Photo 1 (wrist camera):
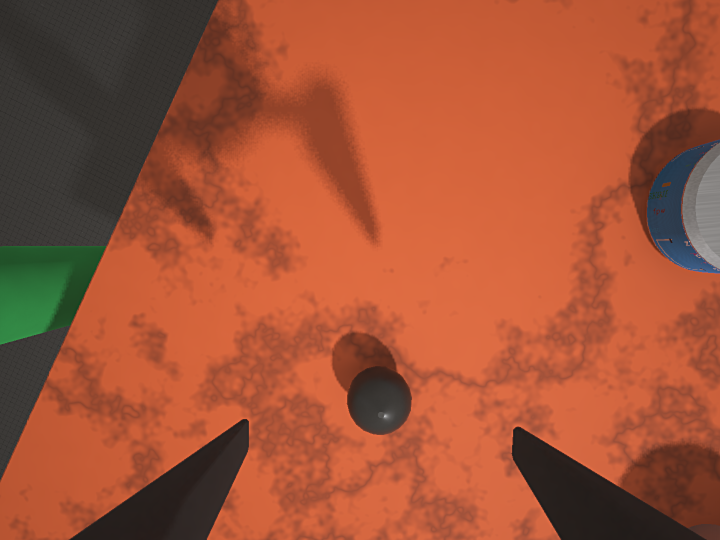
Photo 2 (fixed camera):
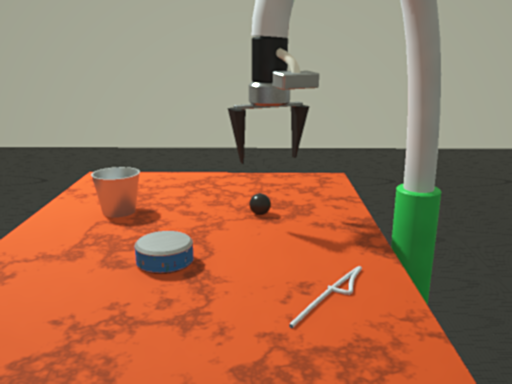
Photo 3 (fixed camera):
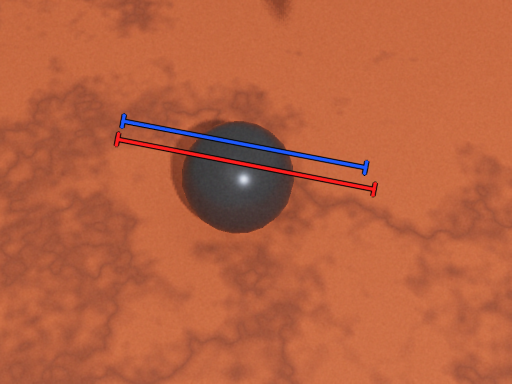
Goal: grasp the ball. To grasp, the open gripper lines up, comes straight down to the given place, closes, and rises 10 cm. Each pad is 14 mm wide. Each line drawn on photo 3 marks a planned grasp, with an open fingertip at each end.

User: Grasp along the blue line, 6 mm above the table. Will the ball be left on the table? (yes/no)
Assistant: yes
